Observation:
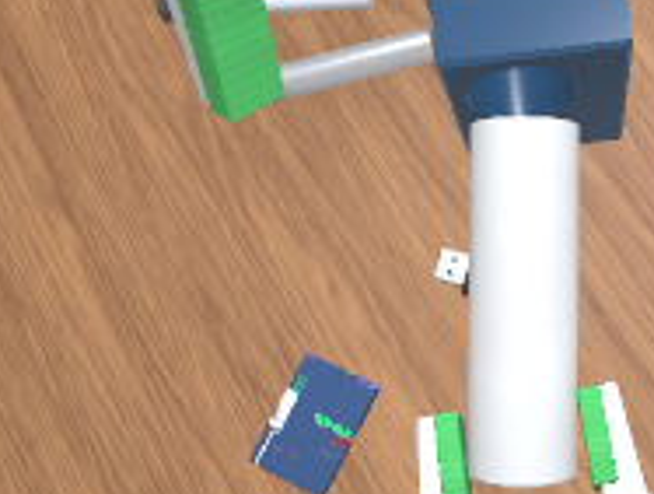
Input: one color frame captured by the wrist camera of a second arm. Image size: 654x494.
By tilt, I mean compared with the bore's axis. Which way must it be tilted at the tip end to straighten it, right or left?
left
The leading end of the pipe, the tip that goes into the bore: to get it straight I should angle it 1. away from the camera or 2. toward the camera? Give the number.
1
